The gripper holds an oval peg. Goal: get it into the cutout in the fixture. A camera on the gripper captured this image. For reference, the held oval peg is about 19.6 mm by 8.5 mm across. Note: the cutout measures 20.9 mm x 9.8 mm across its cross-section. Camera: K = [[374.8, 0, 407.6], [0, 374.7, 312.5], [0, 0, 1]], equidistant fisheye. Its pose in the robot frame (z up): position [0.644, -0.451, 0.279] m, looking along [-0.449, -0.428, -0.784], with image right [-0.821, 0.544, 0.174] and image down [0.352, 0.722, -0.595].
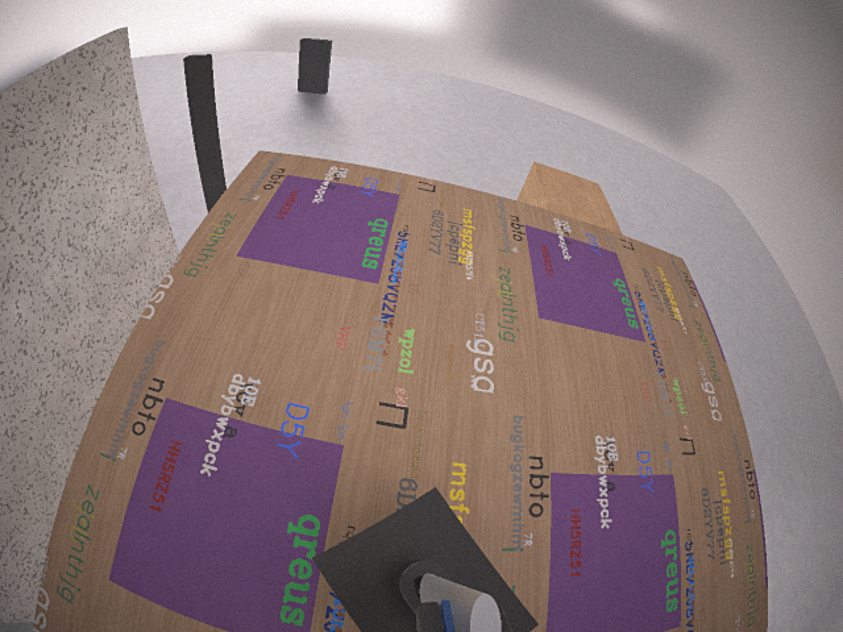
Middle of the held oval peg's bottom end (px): [428, 592]
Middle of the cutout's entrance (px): [429, 592]
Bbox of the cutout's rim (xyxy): [415, 576, 443, 608]
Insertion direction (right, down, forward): [-0.17, 0.60, 0.78]
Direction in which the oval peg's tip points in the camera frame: [-0.12, 0.57, 0.81]
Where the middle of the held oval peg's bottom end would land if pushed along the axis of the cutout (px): [424, 590]

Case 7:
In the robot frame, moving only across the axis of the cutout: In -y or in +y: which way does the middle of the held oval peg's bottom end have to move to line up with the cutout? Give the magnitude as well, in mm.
+y, 2.5 mm

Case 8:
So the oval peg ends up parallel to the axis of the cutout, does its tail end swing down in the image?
No

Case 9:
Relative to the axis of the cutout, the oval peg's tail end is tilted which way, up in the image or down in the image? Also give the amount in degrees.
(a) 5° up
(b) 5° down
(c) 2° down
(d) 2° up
c

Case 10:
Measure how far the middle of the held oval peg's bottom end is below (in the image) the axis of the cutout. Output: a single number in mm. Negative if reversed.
-1.4

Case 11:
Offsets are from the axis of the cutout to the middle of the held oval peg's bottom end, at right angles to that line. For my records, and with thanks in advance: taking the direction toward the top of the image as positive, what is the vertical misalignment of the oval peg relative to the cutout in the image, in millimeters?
+1.4 mm

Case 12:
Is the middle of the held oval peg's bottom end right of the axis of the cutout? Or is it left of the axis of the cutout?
Left

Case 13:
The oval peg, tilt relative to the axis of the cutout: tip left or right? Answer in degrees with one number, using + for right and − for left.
+3

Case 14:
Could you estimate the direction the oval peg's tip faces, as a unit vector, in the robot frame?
[-0.06, 0.00, -1.00]

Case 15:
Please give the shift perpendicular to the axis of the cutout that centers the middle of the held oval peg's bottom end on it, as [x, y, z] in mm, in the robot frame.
[-1.2, 2.5, 0.0]

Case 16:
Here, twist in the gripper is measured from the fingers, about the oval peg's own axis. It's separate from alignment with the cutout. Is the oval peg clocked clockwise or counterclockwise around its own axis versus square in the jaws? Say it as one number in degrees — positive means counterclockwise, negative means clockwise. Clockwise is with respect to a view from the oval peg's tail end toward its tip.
+9

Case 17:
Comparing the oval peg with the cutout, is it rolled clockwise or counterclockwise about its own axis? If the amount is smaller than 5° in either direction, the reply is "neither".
Clockwise

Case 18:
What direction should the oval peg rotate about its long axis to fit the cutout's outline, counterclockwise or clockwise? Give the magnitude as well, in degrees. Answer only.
Counterclockwise, 32°
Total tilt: 4°
